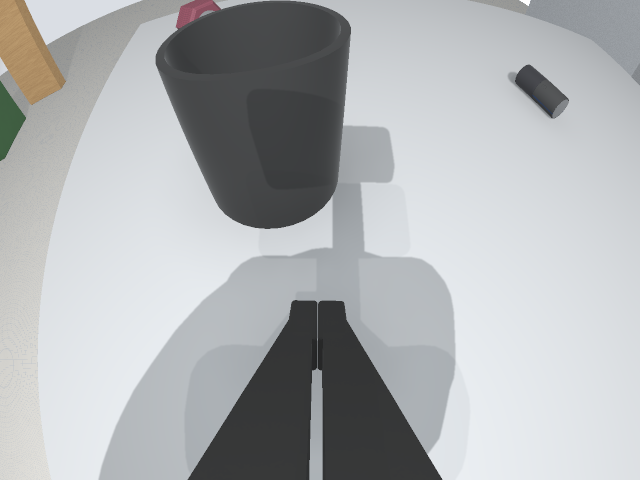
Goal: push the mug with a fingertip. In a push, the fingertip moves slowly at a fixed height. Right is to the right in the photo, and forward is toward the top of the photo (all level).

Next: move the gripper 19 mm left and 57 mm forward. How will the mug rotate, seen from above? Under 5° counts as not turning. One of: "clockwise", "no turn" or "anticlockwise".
no turn

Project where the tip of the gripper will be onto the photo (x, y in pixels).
(278, 195)

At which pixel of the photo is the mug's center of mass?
(258, 117)

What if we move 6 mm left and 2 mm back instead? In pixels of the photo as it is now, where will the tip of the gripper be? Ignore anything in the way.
(303, 320)

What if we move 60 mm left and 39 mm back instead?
(167, 401)
